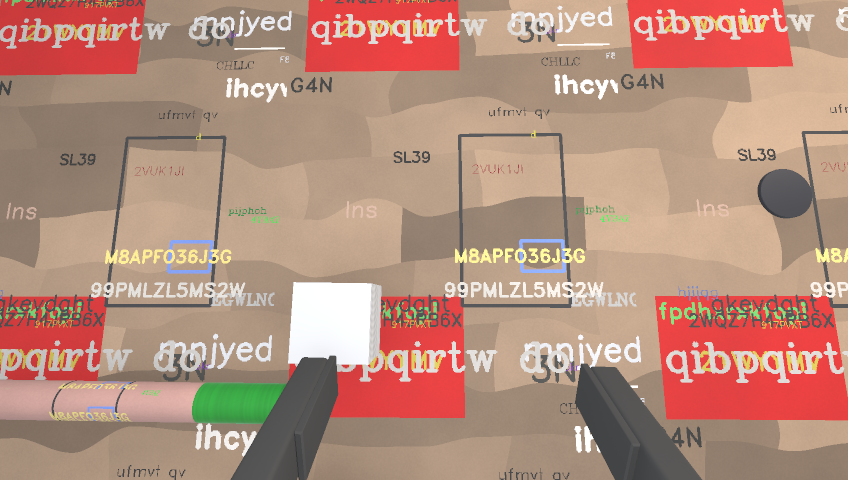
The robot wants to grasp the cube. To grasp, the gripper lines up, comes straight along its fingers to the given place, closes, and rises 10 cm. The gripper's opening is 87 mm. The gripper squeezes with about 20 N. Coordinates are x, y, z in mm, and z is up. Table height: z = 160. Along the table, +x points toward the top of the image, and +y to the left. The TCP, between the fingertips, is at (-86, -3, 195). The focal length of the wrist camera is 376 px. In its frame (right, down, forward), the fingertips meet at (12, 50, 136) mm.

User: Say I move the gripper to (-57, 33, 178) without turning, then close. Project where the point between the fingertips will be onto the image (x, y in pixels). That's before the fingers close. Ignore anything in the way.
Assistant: (369, 299)

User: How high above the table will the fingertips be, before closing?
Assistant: 18 mm

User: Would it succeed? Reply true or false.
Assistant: true

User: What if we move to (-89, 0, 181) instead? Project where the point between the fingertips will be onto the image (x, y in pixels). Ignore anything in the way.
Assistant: (446, 381)

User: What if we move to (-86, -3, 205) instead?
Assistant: (458, 385)

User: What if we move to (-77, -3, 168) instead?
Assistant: (452, 345)

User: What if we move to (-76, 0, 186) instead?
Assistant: (447, 348)
